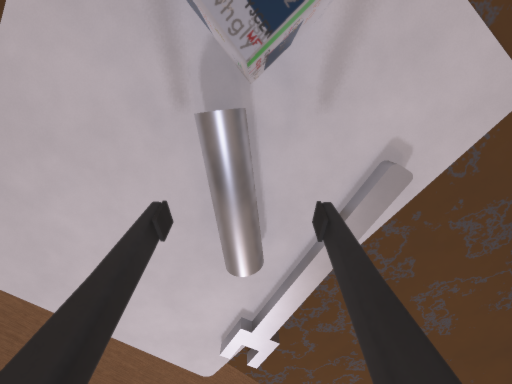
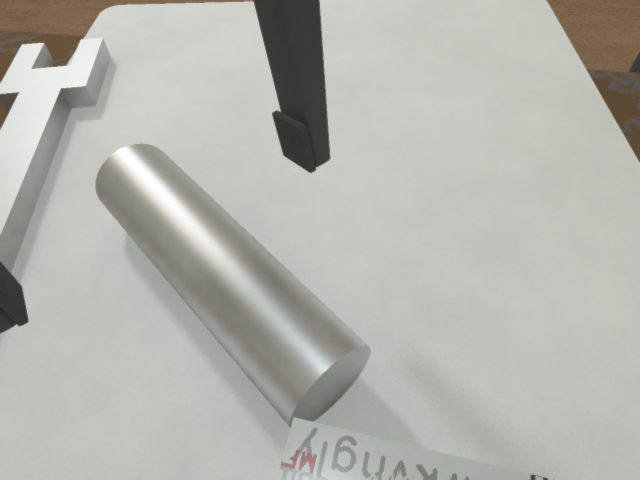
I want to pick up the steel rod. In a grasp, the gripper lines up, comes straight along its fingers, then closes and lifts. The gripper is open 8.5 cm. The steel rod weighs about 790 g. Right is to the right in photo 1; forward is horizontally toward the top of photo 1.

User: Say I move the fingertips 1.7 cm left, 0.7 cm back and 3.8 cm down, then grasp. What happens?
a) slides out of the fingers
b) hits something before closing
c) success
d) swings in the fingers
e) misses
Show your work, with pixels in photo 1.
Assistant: Open fingertips: [169, 197] and [278, 197]
Their height above the table: 1.1 cm
Way in: clear.
The fingers overlap it by 2.5 cm from their tips.
Width at the pads: 3.3 cm
Once gripped, the pads press on it head-on.
Weight: about 790 g
Center of mass: [234, 197]
The pads can hold that.
Answer: c

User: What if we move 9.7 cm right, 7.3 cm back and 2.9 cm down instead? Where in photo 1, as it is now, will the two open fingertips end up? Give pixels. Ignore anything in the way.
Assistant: [310, 273] and [410, 273]
